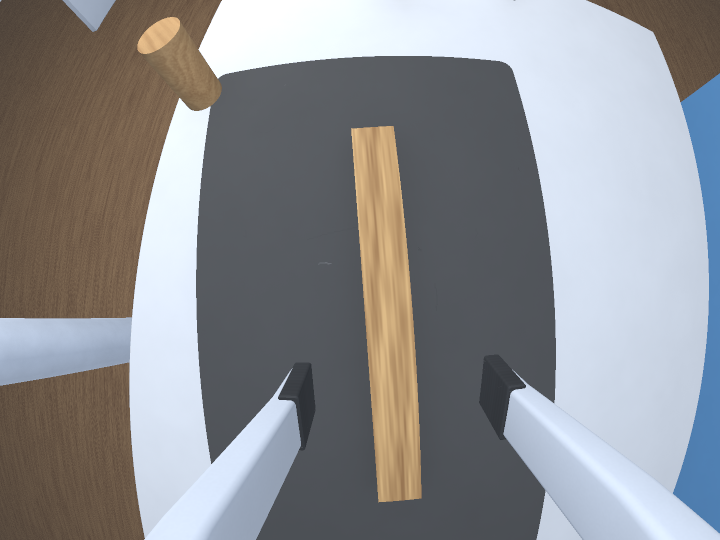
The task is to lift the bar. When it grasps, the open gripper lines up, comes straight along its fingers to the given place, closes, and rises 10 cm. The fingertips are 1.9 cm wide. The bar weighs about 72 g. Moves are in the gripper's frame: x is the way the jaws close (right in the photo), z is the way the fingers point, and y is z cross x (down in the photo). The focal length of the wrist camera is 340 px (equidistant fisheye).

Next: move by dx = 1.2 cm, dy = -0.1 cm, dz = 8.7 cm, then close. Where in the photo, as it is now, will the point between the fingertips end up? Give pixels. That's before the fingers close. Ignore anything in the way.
(407, 317)

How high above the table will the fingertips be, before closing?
1.1 cm

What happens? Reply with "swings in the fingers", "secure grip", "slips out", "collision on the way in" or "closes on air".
secure grip
